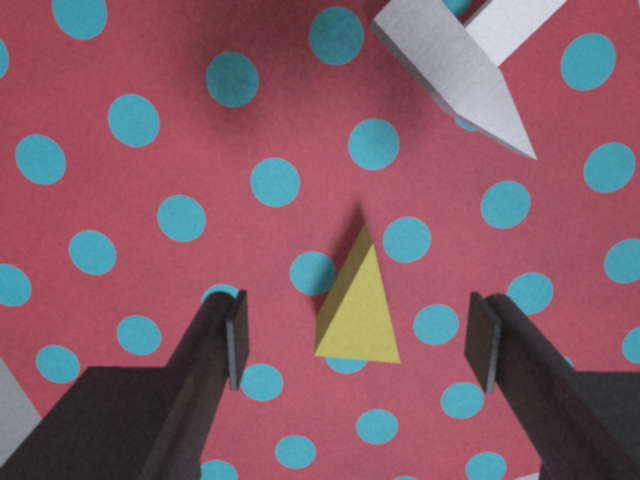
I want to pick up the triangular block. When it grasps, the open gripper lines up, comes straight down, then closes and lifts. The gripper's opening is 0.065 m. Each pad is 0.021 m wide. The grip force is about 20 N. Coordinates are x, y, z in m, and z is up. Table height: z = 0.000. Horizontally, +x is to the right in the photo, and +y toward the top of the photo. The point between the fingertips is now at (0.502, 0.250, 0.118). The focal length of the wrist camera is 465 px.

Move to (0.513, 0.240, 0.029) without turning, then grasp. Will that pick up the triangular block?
Yes.

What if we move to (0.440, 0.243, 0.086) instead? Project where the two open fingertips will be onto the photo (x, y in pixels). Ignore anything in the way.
(95, 296) and (270, 297)

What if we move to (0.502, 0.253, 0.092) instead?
(260, 277) and (445, 279)

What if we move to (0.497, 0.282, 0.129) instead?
(214, 226) and (469, 228)

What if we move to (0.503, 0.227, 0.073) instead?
(271, 319) and (432, 321)

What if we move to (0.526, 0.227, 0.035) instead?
(326, 284) and (460, 285)

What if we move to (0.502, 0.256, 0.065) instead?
(268, 246) and (429, 248)

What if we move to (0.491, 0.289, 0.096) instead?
(219, 178) and (423, 179)

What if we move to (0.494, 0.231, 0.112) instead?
(229, 365) and (429, 367)
